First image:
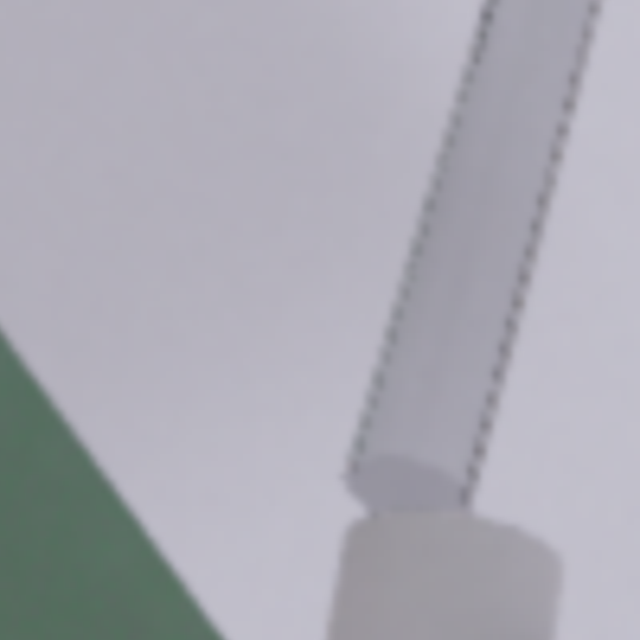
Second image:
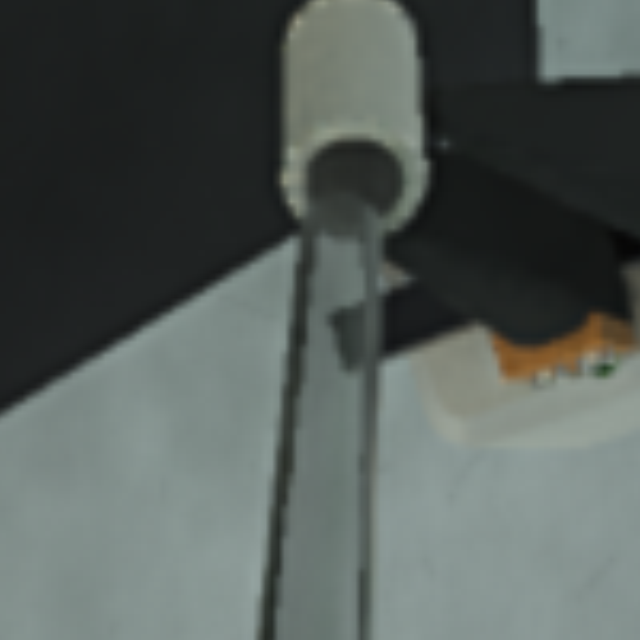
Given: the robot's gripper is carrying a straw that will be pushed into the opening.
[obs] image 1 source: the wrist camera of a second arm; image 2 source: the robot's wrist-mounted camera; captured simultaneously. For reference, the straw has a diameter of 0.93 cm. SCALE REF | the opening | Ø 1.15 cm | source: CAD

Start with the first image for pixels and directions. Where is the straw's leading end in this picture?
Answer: [407, 492]
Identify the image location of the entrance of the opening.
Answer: [454, 549]
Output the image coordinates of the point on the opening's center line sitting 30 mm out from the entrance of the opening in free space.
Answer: [514, 179]
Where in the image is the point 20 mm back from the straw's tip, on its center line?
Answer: [468, 270]
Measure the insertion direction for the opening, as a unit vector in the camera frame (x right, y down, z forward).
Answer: [-0.14, 0.86, -0.49]
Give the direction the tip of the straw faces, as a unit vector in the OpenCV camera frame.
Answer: [-0.21, 0.74, -0.64]
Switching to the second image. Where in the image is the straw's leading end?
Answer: [340, 232]
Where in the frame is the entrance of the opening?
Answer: [353, 181]
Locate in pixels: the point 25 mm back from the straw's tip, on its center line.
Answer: [336, 309]
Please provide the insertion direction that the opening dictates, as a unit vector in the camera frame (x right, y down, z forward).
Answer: [-0.04, -0.50, 0.87]
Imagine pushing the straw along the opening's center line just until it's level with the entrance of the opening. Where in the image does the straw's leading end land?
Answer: [340, 221]
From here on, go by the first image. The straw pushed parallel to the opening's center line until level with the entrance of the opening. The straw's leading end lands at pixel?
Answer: [402, 522]
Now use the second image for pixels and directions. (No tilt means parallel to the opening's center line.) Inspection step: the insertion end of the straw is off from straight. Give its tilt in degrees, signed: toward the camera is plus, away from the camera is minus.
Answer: -12°
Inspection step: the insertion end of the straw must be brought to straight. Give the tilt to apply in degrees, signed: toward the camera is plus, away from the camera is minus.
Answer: 12°
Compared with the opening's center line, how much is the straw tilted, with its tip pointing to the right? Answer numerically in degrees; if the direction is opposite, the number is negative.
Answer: 1
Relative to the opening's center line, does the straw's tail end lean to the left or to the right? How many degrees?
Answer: 1° left
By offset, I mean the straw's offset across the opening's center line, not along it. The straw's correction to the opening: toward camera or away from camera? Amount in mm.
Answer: Toward camera, 5 mm.
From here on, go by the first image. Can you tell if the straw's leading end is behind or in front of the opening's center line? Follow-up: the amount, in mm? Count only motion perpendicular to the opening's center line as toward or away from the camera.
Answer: 4 mm in front
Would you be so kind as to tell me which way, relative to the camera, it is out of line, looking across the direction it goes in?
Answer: Toward the camera
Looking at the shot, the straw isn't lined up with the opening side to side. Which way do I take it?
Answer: Right
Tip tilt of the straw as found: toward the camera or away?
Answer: As found, the tip is tilted 11° toward the camera.
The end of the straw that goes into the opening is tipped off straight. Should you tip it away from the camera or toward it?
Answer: away
